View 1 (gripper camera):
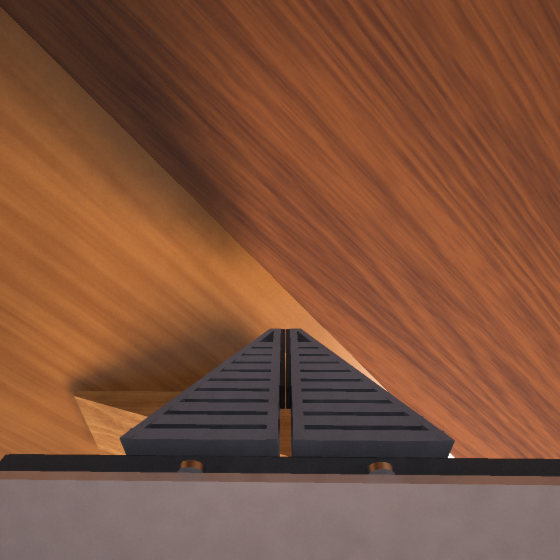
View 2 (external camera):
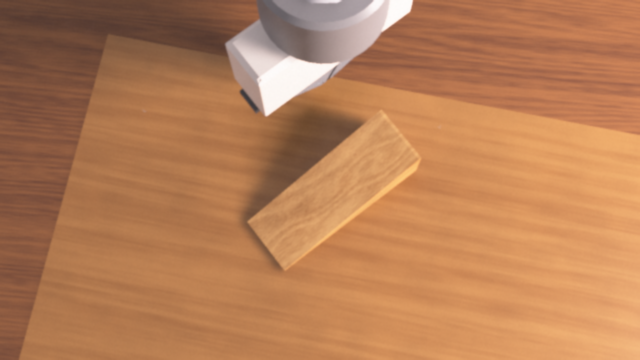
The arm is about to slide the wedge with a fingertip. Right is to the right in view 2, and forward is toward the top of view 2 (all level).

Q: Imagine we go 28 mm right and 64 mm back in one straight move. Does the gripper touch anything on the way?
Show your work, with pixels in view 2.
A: Path of the gripper's tip: (323, 75) to (366, 169)
Height above the table: 17 mm to 17 mm
After 40 mm, a finger hits the wedge at (370, 119).
Answer: Yes
